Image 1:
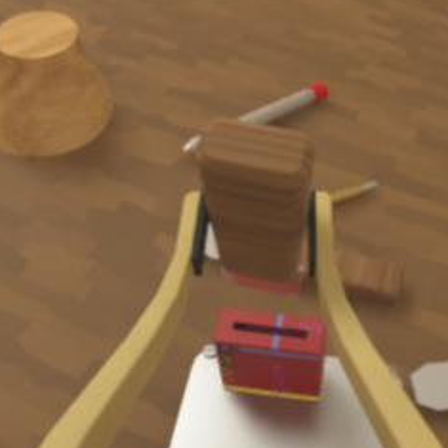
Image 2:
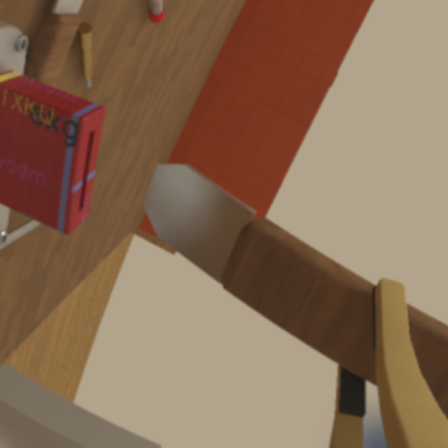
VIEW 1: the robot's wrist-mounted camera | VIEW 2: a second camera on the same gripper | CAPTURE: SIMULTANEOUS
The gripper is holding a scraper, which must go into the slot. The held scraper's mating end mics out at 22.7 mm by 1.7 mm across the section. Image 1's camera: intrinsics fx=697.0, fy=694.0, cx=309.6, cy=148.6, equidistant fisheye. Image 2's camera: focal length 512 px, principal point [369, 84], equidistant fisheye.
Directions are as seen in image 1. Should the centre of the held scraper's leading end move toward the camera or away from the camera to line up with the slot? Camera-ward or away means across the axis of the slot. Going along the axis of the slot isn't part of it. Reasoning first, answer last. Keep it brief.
Image 1: tip at [261, 288], slot at [269, 330]
Image 2: tip at [150, 185], slot at [85, 172]
Let g be the gap along the axis, d the offset away from image 1's camera, and s the offset to the right in image 1
s ≈ -1.5 mm
In image 1 it looks 12.8 mm out along the axis: 0.56 g + 0.83 d = 12.8
In image 2 it looks 17.6 mm out along the axis: 0.94 g + 0.26 d + 0.24 s = 17.6
Solving: g = 18.2 mm, d = 3.1 mm
So: Toward
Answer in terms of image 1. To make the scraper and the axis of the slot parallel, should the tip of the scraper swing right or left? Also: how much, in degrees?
1 degree right
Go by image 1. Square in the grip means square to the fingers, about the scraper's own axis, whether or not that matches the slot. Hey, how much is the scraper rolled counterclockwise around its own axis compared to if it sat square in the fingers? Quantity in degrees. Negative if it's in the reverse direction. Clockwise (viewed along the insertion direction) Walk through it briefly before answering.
Across its tip, its midline runs from [240, 284] to [283, 293]
Square in the fingers, that would run from [239, 288] to [283, 289]
So it's rolled about 11° clockwise
So: -11
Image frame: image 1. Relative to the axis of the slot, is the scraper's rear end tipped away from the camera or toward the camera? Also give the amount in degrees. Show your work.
Tip at [261, 288]
50 mm back along its center line: [259, 235]
If it were straight, that would be at [252, 168]
The difference has a component of 56.5 px toward the camera
At about 2.89 px/mm, that's 56.5 / 2.89 = 19.6 mm
Its rear end leans asin(19.6 / 50) = 23° that way, so its tip points away from the camera
So: 23 degrees toward
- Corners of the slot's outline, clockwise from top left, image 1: [233, 321], [308, 330], [306, 338], [231, 329]
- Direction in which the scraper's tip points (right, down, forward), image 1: [-0.05, 0.44, 0.90]
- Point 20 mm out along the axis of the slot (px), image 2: [151, 198]
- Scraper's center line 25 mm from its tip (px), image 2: [222, 238]
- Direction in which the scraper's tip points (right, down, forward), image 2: [-0.86, -0.45, 0.25]
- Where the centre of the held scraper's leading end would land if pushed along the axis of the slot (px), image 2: [91, 162]
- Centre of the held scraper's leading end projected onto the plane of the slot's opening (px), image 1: [264, 322]
